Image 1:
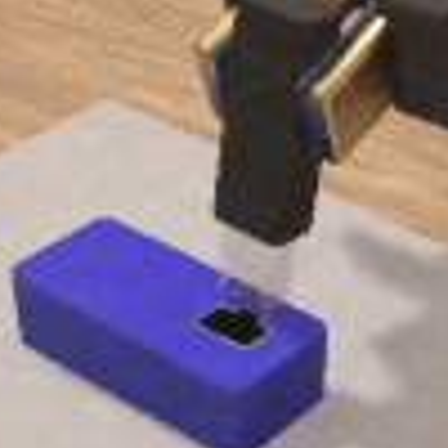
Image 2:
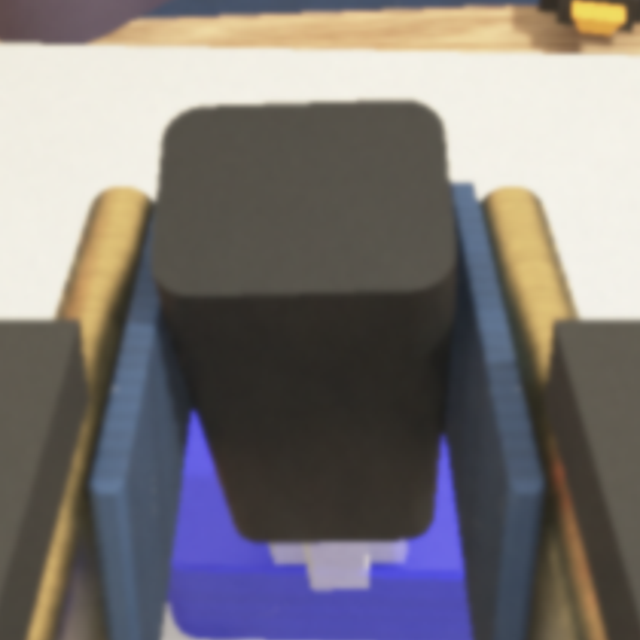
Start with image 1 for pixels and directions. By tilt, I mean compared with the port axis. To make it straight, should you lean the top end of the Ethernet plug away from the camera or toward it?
toward

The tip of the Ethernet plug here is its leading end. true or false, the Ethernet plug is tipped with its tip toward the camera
true

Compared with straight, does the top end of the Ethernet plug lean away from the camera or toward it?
away

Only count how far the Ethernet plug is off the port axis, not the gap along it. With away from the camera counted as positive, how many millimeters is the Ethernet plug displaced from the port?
9 mm

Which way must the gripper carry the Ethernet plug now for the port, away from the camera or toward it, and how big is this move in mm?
Toward the camera, 9 mm.

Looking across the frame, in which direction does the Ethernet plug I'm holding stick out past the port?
To the right.

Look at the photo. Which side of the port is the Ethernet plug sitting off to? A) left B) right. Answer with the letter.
B

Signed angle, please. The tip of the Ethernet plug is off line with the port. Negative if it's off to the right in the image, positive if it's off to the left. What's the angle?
7°

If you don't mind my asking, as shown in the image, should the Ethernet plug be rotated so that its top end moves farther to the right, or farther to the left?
Its top end should move 7° farther to the left.

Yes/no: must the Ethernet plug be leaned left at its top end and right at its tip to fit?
yes
